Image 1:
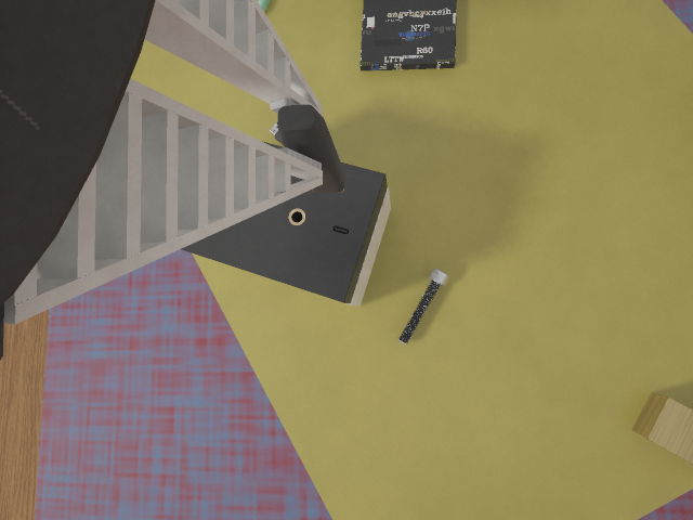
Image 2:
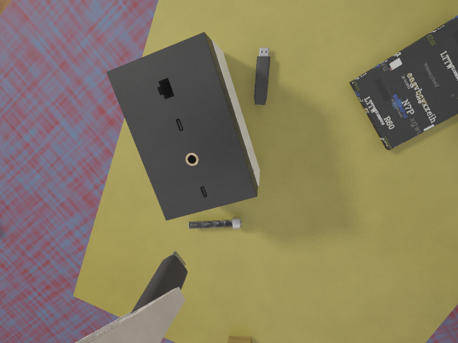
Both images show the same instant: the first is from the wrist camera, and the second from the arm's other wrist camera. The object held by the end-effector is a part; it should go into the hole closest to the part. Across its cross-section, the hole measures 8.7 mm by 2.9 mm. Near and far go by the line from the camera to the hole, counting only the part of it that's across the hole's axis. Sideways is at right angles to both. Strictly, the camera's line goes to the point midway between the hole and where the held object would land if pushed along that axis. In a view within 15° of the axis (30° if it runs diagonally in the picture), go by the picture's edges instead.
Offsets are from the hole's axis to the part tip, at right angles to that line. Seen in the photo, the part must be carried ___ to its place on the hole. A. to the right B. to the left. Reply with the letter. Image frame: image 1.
B
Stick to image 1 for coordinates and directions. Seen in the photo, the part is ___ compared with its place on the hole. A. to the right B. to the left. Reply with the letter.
A
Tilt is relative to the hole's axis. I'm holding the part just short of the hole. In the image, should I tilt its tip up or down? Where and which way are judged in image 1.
Up
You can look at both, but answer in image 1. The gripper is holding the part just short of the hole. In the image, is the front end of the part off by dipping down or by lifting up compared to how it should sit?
down
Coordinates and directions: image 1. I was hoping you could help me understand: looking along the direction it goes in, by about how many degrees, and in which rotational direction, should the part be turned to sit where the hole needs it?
17° clockwise
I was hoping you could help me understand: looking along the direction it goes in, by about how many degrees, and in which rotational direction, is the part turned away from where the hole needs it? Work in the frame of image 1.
17° counterclockwise
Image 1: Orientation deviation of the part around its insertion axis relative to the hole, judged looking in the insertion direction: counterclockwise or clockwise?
counterclockwise
